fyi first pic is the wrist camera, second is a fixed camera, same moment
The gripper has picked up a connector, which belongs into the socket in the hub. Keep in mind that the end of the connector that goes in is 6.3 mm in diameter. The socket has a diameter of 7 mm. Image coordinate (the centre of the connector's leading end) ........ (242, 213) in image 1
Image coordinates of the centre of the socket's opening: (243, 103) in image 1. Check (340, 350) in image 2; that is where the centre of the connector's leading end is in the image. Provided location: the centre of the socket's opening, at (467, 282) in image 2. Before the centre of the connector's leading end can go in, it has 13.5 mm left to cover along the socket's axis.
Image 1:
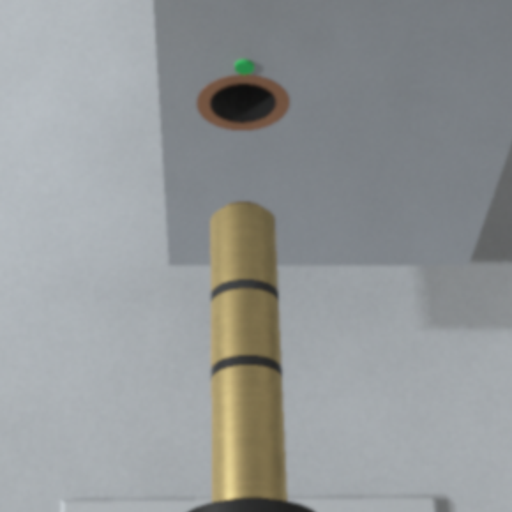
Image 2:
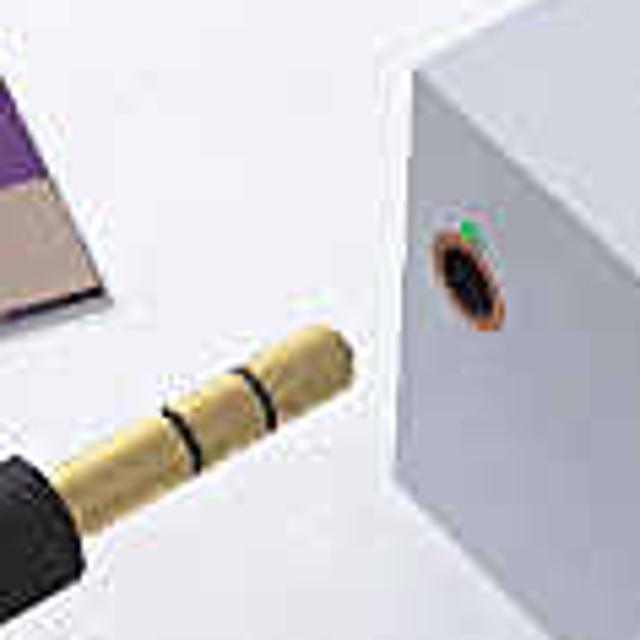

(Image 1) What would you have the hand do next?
It's lined up and straight, so push it straight in.
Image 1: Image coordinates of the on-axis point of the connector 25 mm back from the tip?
(248, 462)
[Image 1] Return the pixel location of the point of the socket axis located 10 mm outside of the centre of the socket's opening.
(244, 183)
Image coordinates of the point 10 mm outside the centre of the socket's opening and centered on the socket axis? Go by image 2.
(375, 334)
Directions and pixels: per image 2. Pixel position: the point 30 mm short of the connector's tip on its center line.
(44, 519)
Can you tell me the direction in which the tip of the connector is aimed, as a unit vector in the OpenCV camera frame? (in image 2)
[0.74, -0.40, 0.54]
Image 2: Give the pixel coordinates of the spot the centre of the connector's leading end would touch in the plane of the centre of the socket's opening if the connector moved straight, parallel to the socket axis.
(465, 280)
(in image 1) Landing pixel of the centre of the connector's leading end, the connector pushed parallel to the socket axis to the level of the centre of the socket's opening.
(240, 103)
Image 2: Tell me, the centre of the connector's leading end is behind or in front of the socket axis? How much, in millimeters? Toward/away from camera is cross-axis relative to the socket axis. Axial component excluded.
0 mm
